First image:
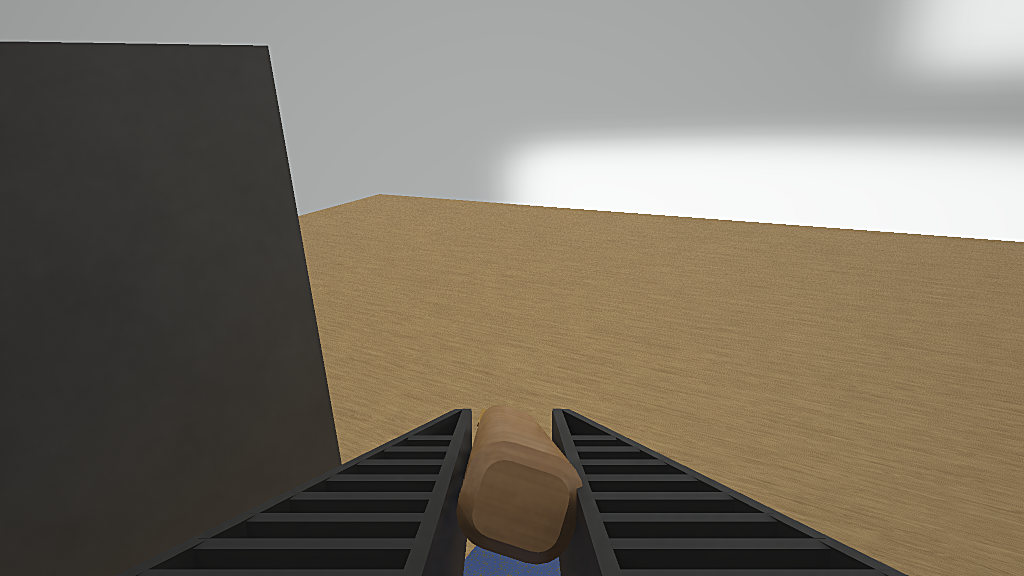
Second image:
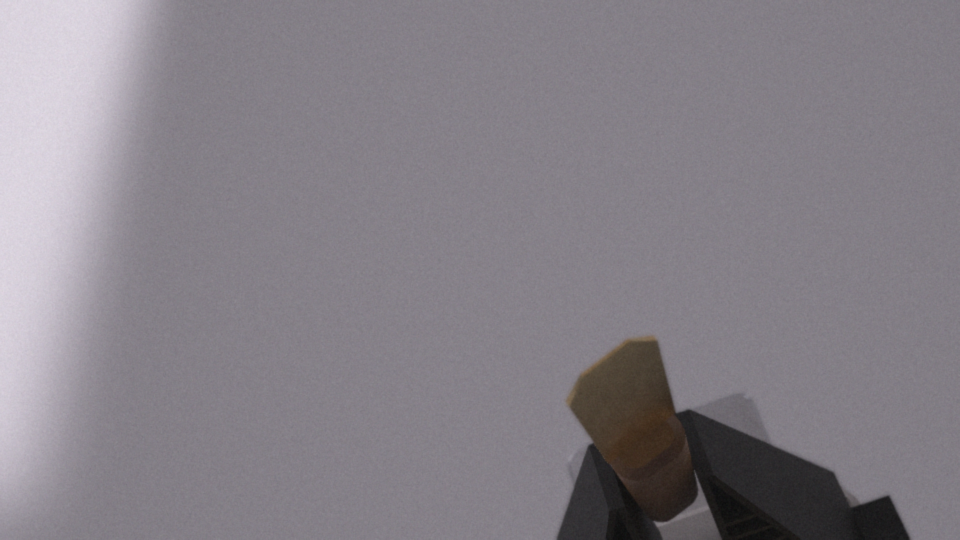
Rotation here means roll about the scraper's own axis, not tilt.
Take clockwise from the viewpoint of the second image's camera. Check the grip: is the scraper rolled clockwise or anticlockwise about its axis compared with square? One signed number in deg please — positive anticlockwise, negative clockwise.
17.8
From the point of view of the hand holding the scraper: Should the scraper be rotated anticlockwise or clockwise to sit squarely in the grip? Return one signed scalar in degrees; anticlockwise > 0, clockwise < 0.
17.8
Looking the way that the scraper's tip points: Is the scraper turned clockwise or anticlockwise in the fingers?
clockwise
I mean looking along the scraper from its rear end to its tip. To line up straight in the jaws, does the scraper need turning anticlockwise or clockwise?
anticlockwise
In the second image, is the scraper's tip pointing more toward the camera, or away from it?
toward
